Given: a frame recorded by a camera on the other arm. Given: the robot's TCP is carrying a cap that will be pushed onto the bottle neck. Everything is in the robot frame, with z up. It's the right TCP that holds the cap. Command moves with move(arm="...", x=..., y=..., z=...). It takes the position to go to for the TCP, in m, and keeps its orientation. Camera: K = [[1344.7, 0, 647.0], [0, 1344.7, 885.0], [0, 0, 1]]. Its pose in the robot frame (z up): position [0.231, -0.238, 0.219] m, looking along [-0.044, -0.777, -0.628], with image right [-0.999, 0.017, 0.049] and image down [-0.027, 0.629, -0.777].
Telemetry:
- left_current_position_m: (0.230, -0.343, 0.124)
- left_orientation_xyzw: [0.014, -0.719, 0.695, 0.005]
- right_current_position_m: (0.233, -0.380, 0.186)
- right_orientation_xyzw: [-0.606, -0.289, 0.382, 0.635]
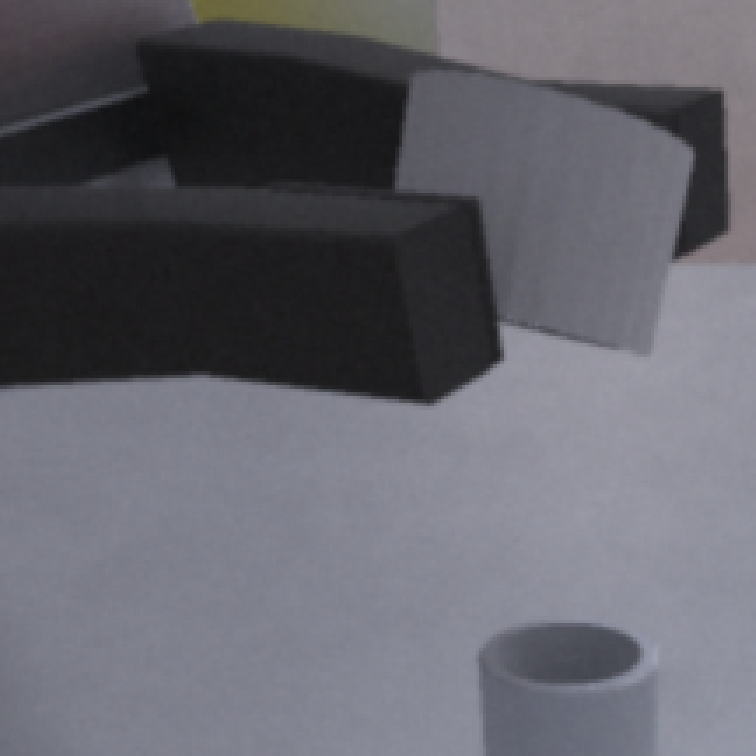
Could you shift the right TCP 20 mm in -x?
move(arm="right", x=0.213, y=-0.380, z=0.186)
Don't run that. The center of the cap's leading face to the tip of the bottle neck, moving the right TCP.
move(arm="right", x=0.227, y=-0.378, z=0.150)
